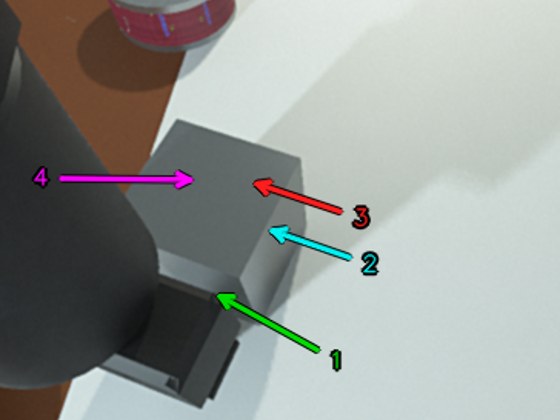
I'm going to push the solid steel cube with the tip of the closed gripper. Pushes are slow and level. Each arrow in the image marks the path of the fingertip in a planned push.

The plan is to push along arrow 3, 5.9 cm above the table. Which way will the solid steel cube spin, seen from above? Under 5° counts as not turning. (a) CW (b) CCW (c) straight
b

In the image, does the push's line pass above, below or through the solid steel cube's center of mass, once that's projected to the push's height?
Above it

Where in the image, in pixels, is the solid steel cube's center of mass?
(220, 226)

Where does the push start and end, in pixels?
From (340, 211) to (256, 183)
